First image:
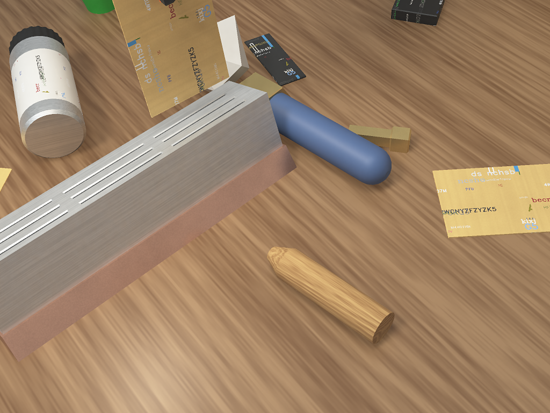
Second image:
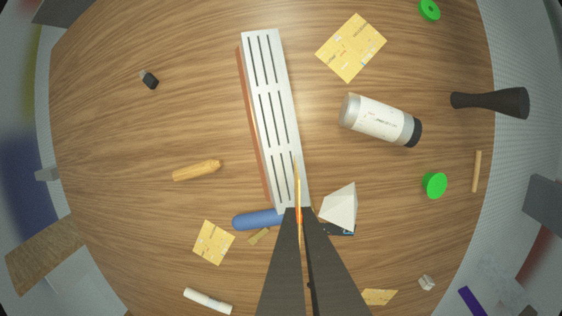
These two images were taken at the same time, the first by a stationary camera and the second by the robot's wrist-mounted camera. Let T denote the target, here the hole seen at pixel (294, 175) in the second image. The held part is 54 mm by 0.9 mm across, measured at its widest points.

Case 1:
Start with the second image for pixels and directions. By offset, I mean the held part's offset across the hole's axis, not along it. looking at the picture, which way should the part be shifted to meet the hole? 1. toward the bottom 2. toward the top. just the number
2
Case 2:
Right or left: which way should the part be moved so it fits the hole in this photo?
right
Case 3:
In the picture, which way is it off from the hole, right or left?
left
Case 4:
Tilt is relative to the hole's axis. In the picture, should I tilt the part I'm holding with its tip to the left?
Yes
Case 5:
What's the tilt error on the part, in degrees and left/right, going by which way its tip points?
14° right
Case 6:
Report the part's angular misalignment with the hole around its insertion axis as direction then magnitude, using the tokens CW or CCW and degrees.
CW 9
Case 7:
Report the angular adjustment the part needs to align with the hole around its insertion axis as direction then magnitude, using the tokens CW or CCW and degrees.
CCW 9
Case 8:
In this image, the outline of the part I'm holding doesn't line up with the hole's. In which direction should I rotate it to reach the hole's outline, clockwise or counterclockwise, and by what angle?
Counterclockwise, 9°.
